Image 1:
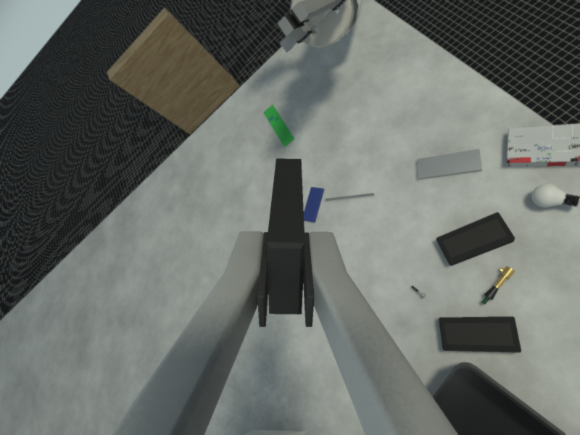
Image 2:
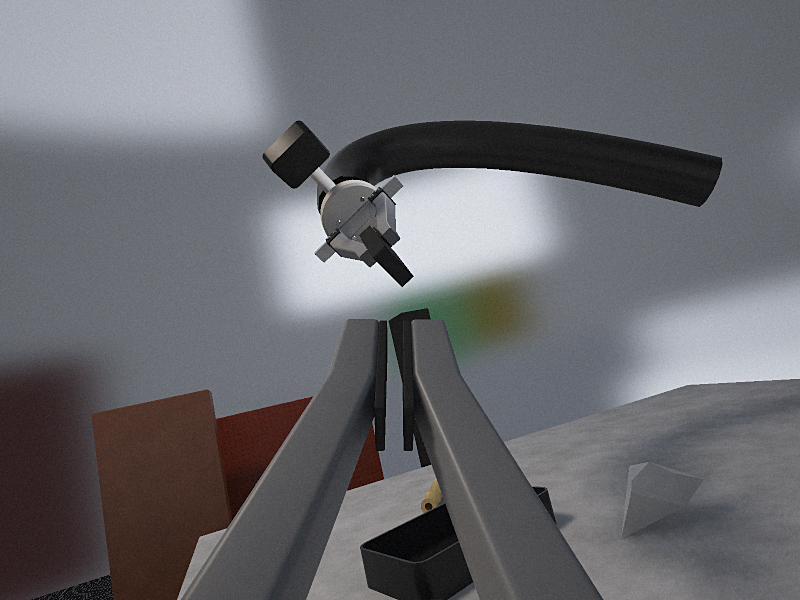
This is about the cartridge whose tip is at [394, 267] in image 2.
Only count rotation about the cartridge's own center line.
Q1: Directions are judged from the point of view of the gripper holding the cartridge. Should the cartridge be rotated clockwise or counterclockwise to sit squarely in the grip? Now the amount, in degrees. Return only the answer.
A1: 0°
